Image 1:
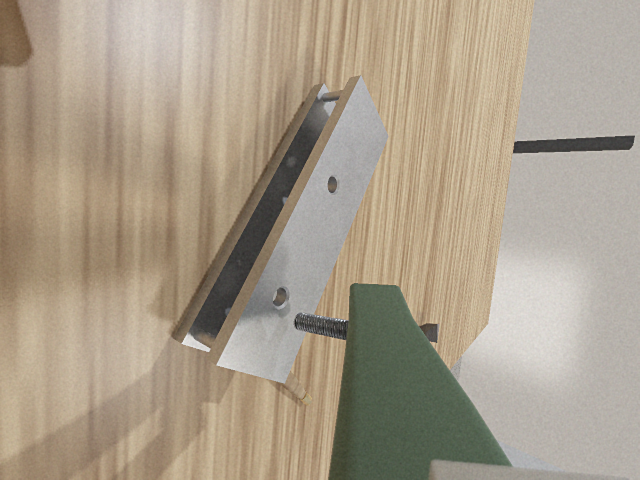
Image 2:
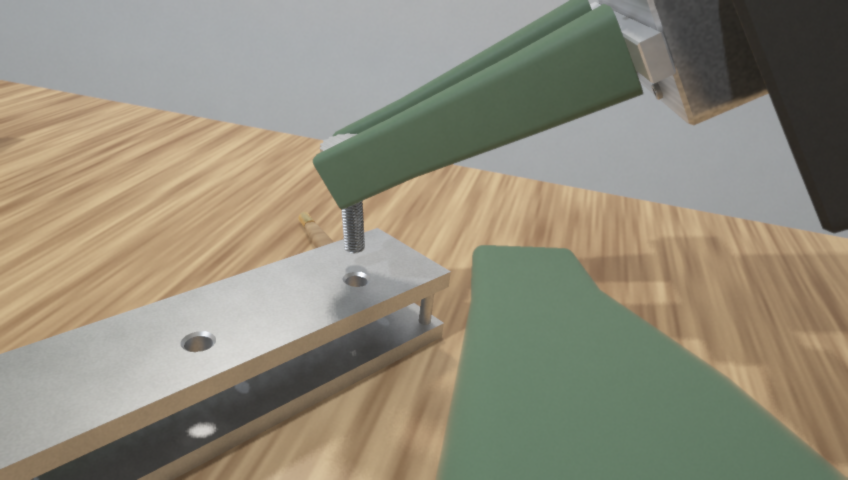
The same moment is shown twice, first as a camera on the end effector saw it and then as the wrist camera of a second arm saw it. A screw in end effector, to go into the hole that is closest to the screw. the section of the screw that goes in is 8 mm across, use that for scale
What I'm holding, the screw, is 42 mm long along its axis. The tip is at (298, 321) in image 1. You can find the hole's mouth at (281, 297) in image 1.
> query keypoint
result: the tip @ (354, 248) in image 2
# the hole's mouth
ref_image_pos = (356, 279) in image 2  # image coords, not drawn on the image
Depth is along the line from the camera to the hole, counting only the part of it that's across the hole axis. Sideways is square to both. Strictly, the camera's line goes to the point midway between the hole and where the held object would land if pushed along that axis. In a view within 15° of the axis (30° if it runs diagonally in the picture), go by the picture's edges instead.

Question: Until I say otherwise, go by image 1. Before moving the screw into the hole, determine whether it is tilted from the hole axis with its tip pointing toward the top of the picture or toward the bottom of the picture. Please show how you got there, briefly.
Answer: Tip at (298, 321)
20 mm back along its center line: (337, 328)
If it were straight, that would be at (335, 334)
The difference has a component of 6.7 px toward the top of the picture
At about 2.57 px/mm, that's 6.7 / 2.57 = 2.6 mm
Its rear end leans asin(2.6 / 20) = 7° that way, so its tip points toward the bottom of the picture
=> Down

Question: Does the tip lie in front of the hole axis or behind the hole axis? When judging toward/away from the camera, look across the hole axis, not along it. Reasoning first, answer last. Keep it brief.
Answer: Image 1: tip at (298, 321), hole at (281, 297)
Image 2: tip at (354, 248), hole at (356, 279)
Let g be the gap along the axis, d the offset away from image 1's camera, and s the offset downward in image 1
s ≈ 6.9 mm
In image 1 it looks 10.6 mm out along the axis: 0.74 g + 0.67 d - 0.02 s = 10.6
In image 2 it looks -1.3 mm across the axis (right is positive): -0.73 d + 0.68 s = -1.3
Solving: g = 7.1 mm, d = 8.2 mm
=> Behind

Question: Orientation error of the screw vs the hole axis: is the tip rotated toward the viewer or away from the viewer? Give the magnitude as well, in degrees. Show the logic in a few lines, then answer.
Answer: If it were straight, the screw would be seen about 52° from end-on
It's seen about 53° from end-on
Its rear end leans 53 - 52 = 1° away from the viewer, so its tip points toward the viewer
=> Toward, 1 degree
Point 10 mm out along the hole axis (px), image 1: (298, 303)
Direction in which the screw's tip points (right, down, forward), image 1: [-0.83, -0.01, 0.56]
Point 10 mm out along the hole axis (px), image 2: (357, 255)
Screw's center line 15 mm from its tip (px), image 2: (352, 214)
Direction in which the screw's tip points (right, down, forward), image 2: [-0.01, 0.83, 0.56]
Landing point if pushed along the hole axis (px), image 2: (354, 264)
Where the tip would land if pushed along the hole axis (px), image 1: (287, 316)
